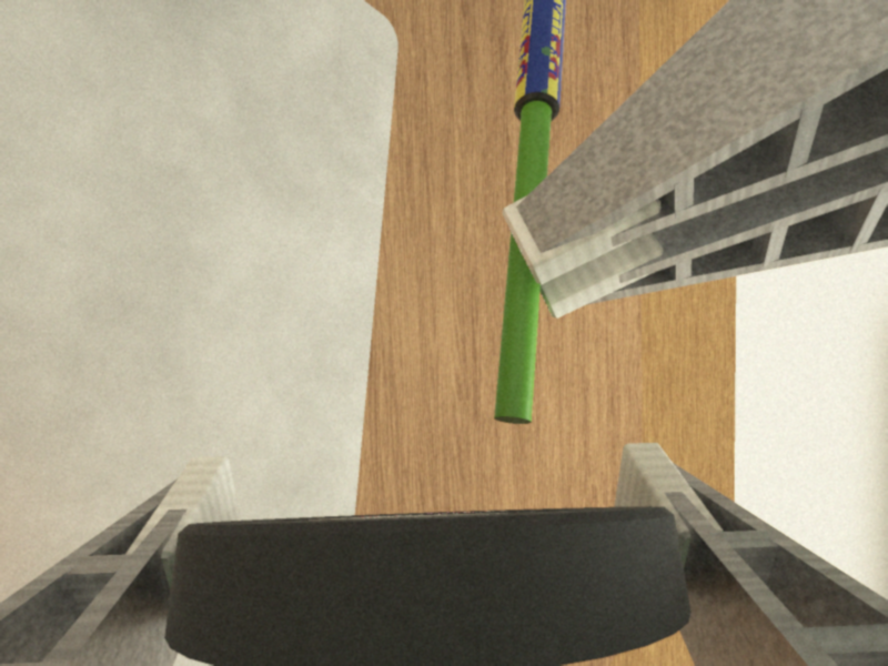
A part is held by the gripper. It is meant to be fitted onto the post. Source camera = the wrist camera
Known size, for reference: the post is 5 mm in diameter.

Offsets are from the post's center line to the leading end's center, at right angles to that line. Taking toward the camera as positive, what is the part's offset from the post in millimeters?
1.5 mm
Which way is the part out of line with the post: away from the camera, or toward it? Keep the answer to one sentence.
It is out of line toward the camera.
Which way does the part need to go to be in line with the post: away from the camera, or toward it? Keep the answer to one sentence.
It needs to go away from the camera.
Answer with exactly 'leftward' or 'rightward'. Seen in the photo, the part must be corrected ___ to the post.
rightward
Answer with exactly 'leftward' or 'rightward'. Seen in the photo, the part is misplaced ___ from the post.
leftward
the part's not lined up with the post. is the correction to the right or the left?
to the right
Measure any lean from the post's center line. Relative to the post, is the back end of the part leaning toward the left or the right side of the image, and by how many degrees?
Toward the right side, 9 degrees
